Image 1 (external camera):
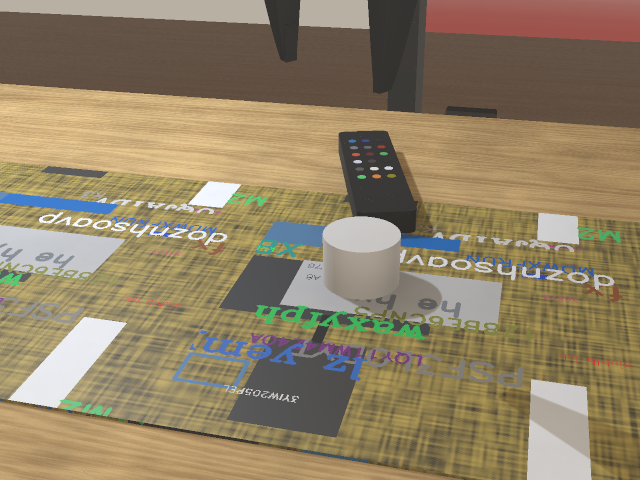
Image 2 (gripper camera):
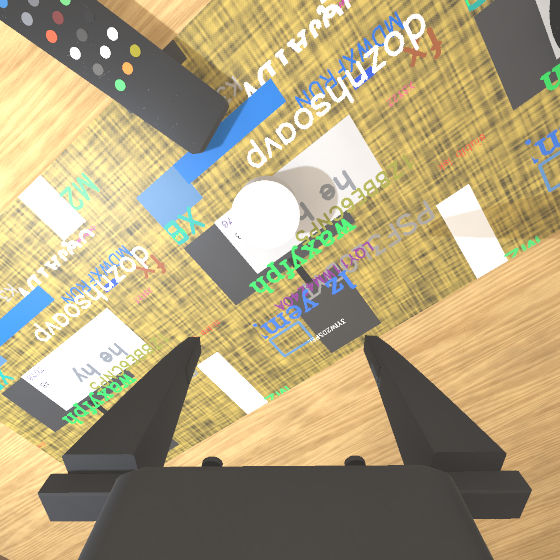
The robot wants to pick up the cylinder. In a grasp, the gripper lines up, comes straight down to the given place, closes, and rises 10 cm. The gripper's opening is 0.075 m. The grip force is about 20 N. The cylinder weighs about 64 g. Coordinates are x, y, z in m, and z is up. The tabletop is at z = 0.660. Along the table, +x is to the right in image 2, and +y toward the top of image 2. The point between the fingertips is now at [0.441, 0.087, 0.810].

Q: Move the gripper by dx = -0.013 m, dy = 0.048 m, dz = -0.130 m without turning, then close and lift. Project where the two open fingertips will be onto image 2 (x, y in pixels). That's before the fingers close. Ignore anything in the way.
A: [216, 194] and [313, 193]

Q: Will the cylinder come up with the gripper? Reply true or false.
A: true

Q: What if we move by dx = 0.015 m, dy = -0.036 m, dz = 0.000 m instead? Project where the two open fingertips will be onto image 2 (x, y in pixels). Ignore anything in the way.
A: [237, 404] and [386, 403]

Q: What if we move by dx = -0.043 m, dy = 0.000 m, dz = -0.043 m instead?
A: [143, 301] and [271, 300]

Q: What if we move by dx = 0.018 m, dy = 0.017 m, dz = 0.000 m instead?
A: [238, 312] and [409, 310]

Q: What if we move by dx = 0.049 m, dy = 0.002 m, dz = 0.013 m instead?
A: [309, 358] and [488, 356]
